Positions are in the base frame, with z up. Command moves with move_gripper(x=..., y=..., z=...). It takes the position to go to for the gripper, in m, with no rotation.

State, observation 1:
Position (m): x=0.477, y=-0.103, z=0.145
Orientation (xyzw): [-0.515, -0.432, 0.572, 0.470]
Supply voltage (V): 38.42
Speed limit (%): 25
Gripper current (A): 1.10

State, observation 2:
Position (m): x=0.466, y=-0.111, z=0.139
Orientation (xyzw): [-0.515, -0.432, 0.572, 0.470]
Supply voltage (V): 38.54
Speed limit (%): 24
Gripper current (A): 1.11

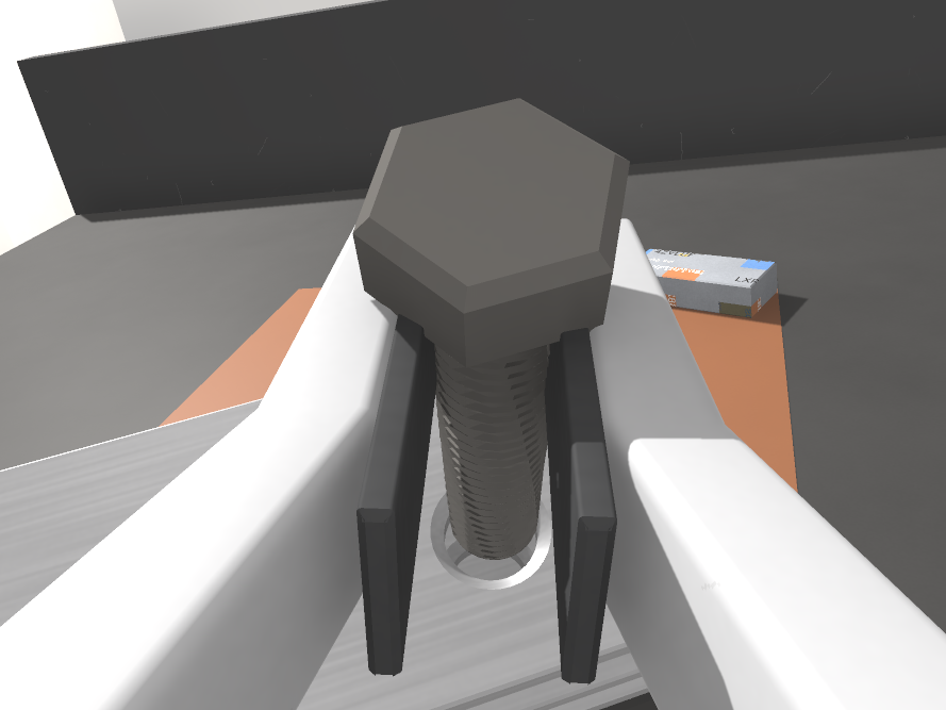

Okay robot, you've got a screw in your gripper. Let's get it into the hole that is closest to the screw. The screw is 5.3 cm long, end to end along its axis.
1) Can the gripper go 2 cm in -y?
move_gripper(x=0.466, y=-0.131, z=0.139)
